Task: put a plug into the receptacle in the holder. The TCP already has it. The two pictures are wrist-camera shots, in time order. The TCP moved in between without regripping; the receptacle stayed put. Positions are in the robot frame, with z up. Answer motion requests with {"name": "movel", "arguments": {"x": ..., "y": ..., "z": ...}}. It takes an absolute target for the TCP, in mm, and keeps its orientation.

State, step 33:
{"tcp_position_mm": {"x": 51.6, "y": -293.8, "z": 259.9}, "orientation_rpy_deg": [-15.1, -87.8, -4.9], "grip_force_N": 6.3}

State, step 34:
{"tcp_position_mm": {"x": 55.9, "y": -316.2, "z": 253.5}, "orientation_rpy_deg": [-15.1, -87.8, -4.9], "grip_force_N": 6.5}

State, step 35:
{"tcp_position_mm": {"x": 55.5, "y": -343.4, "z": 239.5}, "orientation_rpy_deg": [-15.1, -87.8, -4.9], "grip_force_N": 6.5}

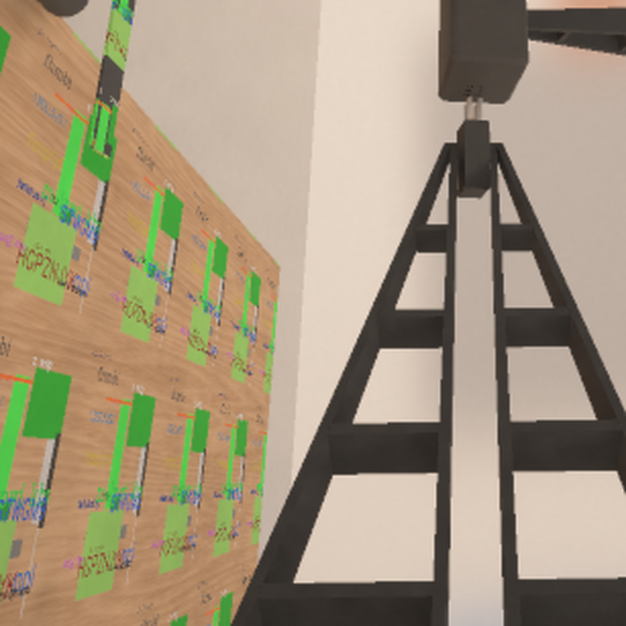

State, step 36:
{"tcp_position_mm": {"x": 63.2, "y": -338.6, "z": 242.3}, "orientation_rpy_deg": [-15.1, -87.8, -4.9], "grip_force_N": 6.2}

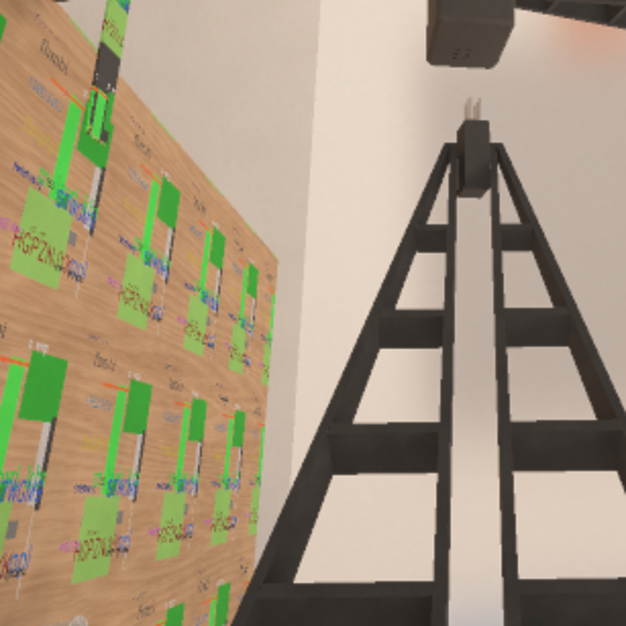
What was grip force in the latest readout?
6.2 N
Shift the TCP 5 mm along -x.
{"name": "movel", "arguments": {"x": 58.2, "y": -338.6, "z": 242.3}}
